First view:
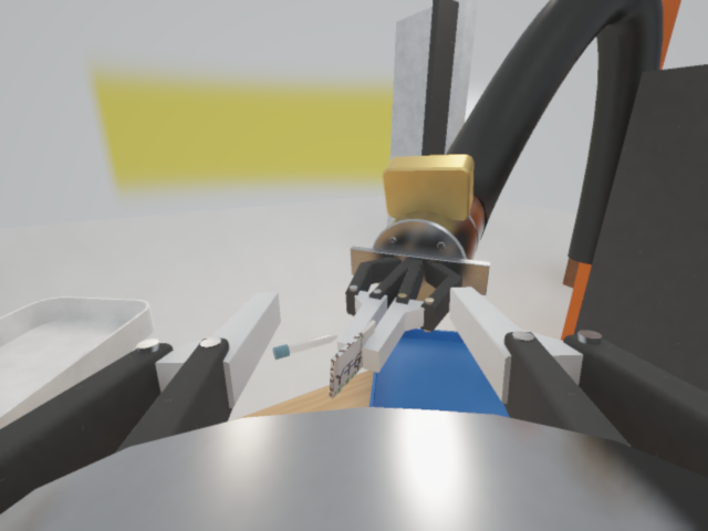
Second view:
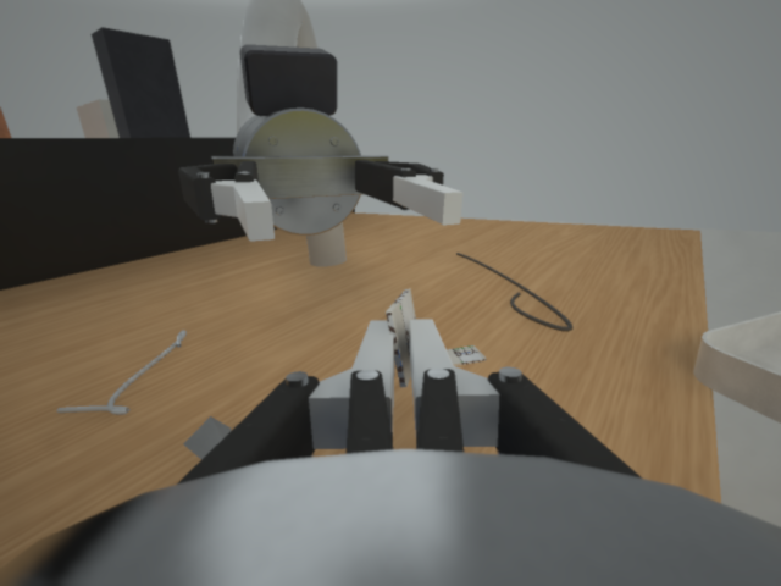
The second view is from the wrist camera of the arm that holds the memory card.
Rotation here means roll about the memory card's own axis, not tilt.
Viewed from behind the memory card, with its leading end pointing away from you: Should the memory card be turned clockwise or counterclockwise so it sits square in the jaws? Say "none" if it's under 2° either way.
Clockwise

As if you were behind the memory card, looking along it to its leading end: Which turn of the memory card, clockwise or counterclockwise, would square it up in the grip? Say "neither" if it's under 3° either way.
Clockwise

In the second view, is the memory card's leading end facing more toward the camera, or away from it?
Away

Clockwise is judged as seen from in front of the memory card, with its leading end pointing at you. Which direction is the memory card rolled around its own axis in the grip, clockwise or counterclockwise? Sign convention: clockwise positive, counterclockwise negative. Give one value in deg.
9.1

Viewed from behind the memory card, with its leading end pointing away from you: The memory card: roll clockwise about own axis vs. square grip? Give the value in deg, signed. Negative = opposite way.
-9.1

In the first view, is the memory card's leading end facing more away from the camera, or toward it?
Toward
